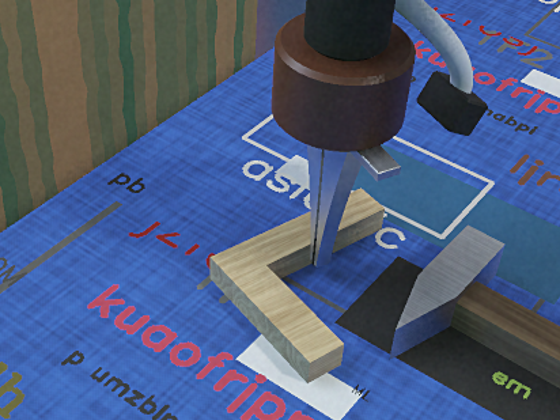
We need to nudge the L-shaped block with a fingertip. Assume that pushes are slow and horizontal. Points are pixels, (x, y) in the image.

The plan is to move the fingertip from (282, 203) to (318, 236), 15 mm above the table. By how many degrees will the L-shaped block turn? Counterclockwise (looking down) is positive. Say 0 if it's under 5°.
-14
